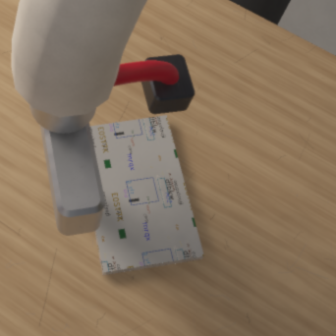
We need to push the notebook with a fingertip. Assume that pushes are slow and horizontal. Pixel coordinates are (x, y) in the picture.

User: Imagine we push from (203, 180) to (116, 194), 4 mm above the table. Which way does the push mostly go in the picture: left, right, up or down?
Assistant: left

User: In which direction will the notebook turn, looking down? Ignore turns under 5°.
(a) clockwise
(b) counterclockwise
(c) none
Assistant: c
